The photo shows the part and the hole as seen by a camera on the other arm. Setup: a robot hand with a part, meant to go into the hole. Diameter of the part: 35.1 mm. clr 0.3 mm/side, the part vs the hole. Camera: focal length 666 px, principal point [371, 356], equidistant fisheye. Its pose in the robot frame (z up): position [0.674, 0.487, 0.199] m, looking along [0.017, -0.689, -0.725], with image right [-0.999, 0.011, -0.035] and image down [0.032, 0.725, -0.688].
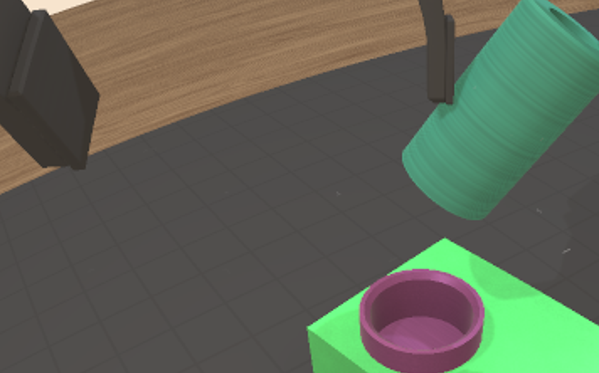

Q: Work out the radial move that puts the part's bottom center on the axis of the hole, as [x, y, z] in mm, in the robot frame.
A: [9.1, 21.1, 0.0]
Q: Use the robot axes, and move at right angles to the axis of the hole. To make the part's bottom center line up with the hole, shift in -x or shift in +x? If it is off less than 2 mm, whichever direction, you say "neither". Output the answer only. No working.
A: +x
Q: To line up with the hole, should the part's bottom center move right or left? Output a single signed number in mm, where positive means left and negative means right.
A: 6.9
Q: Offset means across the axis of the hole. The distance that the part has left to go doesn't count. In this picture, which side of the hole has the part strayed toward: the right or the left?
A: It has strayed toward the right.
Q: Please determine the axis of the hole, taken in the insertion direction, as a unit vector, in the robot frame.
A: [0.00, 0.00, -1.00]
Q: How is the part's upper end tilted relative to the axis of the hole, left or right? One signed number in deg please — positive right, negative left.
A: 33
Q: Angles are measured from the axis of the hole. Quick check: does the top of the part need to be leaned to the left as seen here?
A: Yes.
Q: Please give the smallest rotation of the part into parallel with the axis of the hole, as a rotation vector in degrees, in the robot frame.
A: [3, 33, 0]
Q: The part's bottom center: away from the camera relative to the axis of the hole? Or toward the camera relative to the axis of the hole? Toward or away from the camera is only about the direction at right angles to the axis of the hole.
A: Away
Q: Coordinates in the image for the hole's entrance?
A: [421, 308]
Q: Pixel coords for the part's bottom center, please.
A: [446, 181]
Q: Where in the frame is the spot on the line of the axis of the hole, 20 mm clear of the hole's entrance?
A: [422, 262]
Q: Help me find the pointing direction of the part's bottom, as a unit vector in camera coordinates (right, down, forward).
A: [-0.52, 0.56, 0.65]
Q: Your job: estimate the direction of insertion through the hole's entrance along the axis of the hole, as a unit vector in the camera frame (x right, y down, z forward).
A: [0.03, 0.69, 0.72]
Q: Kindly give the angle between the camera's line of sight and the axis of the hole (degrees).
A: 48°
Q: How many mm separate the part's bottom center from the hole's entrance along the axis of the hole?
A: 37.7 mm
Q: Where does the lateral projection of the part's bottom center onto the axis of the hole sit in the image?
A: [423, 217]
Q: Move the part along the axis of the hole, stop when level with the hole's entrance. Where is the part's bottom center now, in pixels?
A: [442, 269]
